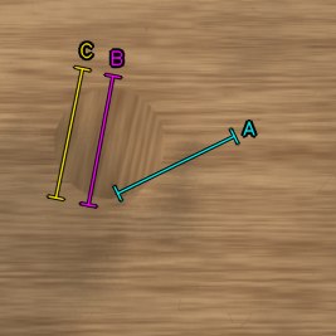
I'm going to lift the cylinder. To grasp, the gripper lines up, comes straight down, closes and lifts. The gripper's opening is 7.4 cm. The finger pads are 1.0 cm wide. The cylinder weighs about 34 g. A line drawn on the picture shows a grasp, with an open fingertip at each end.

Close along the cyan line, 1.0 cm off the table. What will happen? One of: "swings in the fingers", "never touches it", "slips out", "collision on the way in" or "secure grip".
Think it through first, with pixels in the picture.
Open fingertips: (117, 193) and (234, 136)
Way in: a finger hits the cylinder at (118, 198).
Answer: collision on the way in
